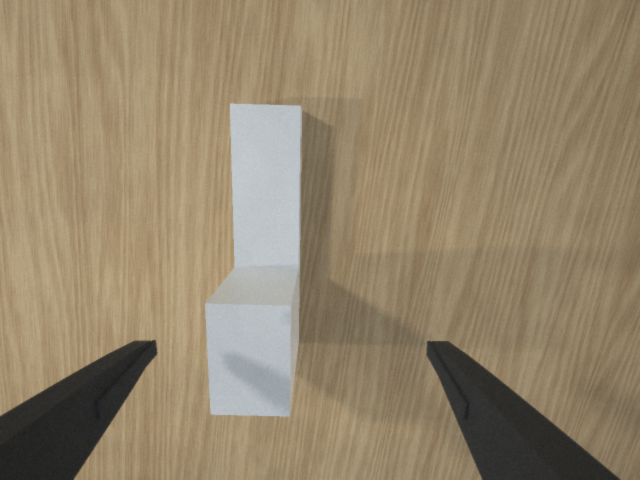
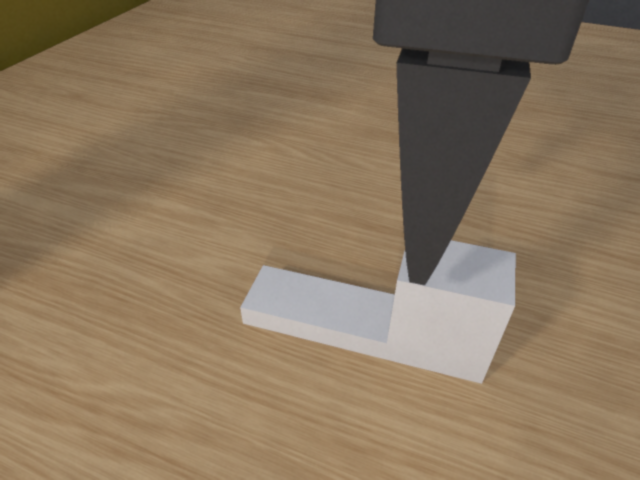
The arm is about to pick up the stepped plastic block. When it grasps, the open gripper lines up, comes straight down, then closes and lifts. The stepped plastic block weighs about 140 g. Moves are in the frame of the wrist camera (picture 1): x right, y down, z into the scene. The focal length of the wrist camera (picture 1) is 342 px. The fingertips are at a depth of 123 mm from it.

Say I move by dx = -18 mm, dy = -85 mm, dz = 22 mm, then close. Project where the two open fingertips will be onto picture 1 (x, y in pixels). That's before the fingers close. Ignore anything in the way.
(139, 129) and (367, 130)

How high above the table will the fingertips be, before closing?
42 mm

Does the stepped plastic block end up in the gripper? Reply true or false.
false

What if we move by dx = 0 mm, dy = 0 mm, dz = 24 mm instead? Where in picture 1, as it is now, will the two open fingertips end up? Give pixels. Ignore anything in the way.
(183, 329) and (408, 329)

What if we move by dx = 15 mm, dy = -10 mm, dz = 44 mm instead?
(230, 299) and (429, 299)

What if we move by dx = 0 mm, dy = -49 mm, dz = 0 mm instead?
(157, 209) and (426, 210)

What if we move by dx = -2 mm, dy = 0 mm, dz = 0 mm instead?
(152, 346) and (421, 347)
